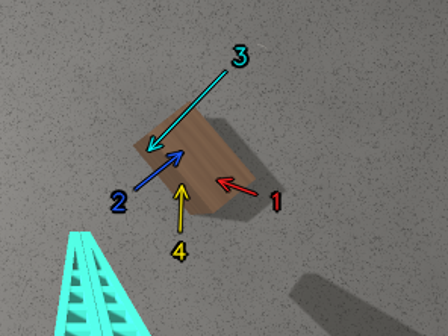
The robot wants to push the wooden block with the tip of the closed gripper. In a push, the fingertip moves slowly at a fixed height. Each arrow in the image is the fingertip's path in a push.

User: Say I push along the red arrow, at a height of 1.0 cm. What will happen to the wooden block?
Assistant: It slides along with almost no turn.
